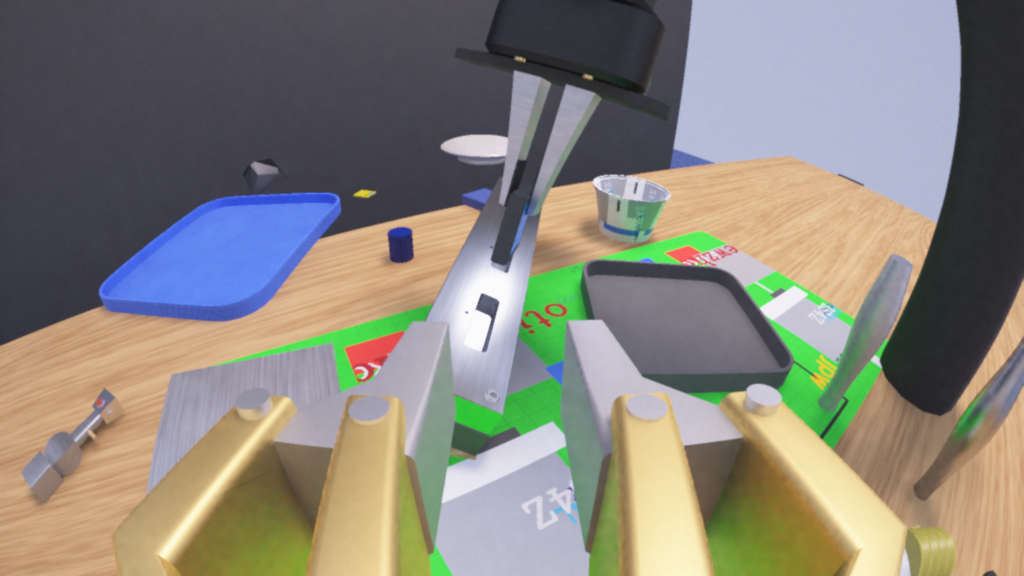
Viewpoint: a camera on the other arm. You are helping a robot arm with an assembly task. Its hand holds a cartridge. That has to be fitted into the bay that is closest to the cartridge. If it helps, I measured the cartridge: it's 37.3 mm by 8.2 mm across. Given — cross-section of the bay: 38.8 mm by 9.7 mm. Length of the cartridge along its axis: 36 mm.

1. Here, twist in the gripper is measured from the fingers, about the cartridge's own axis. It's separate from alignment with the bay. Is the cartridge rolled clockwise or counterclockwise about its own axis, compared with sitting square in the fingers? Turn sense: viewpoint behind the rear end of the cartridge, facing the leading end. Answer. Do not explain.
counterclockwise
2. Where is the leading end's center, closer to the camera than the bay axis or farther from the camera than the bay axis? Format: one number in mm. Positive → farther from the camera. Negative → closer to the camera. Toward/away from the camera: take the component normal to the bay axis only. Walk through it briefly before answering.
Leading end at (504, 253), bay at (504, 253)
Gap along the axis ≈ 6.5 mm
Pushed straight in, it lands at (500, 263)
Its miss has a component of 11.1 px closer to the camera
Scale that way ≈ 0.87 px/mm
Offset = 11.1 / 0.87 = 12.8 mm
Answer: -12.8
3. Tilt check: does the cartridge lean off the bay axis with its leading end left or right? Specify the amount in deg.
right, 9°
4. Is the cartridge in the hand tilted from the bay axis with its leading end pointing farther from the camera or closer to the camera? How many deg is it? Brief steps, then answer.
Leading end at (504, 253)
30 mm back along its center line: (521, 200)
If it were straight, that would be at (528, 206)
The difference has a component of 3.2 px farther from the camera
At about 0.7 px/mm, that's 3.2 / 0.7 = 4.6 mm
Its rear end leans asin(4.6 / 30) = 9° that way, so its leading end points closer to the camera
Answer: closer, 9°
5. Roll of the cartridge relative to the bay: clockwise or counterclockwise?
clockwise
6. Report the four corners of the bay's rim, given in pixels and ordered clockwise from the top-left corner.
(501, 235), (516, 242), (507, 274), (490, 266)
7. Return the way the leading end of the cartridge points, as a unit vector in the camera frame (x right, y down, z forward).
[-0.28, 0.88, 0.39]
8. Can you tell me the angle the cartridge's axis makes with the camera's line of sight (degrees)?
71°
